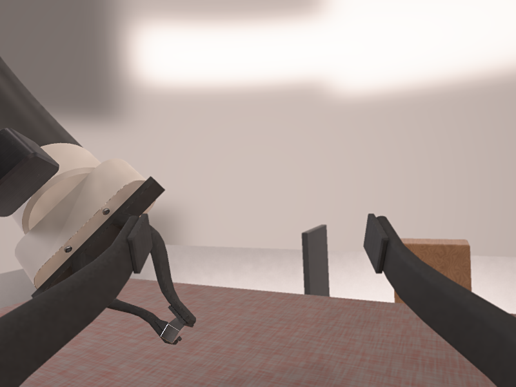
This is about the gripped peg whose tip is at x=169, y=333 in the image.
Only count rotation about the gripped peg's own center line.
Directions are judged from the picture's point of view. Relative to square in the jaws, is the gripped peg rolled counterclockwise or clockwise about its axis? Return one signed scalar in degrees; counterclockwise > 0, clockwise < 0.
12
